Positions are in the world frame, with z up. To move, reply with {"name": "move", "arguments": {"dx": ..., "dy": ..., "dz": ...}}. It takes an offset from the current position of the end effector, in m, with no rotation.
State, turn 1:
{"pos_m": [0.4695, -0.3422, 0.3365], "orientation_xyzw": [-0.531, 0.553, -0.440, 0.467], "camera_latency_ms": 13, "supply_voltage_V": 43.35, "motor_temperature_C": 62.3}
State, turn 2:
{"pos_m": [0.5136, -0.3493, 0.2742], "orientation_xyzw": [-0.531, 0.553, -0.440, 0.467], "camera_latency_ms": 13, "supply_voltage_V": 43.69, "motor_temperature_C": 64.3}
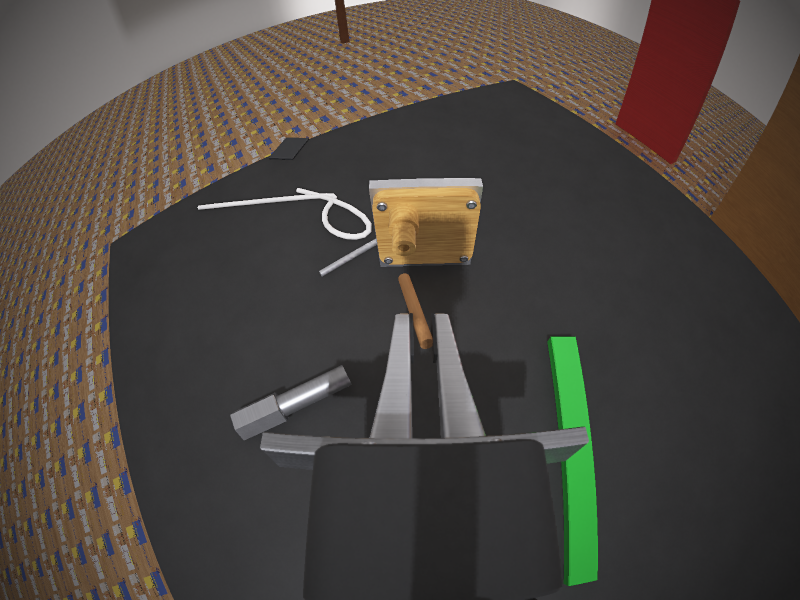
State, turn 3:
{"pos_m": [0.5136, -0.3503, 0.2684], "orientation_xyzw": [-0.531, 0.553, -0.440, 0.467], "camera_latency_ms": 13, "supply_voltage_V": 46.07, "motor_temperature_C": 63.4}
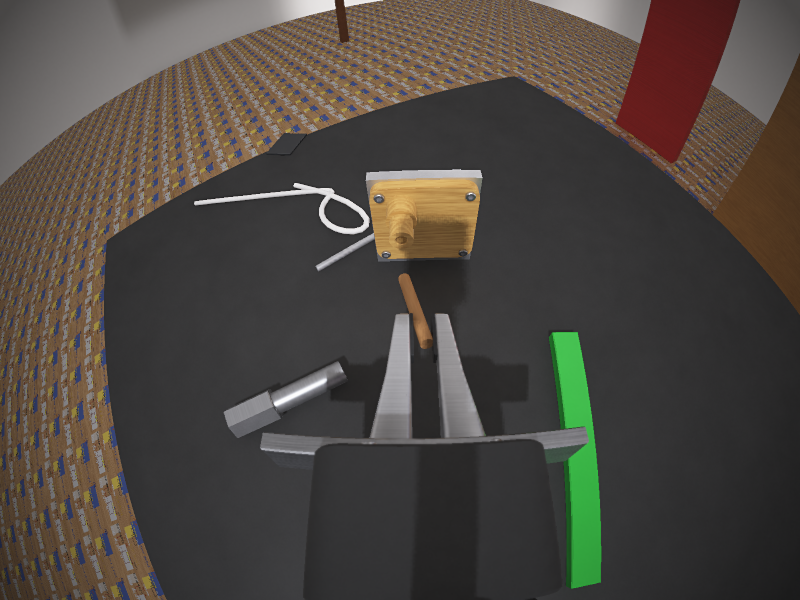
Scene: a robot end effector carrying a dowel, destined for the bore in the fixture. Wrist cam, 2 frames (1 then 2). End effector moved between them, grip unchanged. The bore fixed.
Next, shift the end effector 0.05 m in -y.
{"name": "move", "arguments": {"dx": 0.0000, "dy": -0.0500, "dz": 0.0000}}
